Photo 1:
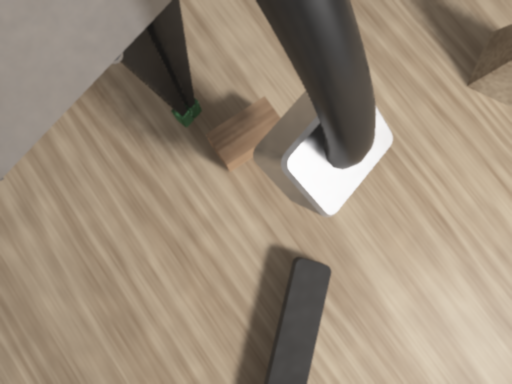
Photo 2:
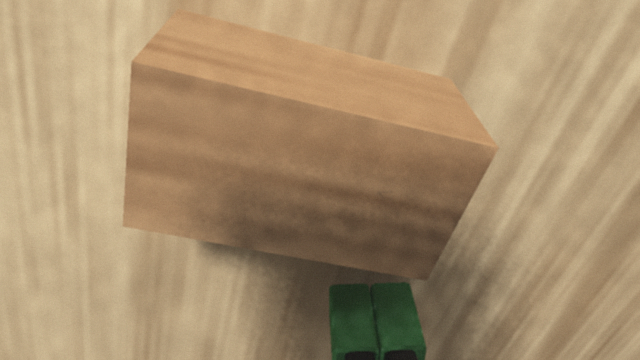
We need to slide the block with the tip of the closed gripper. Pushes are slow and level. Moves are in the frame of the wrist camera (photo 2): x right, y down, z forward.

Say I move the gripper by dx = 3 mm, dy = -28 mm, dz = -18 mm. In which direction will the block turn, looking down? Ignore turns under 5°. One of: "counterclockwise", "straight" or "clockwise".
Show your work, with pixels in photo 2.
The push goes from [368, 297] to [401, 138].
In photo 2, it goes mostly up.
The center of mass is at [303, 145]. Projected to the push's height, it's at [303, 125].
The push's line passes right of the center of mass.
Pushing up, right of the center of mass, turns it counterclockwise.
Answer: counterclockwise

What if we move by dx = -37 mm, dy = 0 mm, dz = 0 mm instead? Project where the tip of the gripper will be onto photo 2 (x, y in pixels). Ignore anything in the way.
[169, 297]
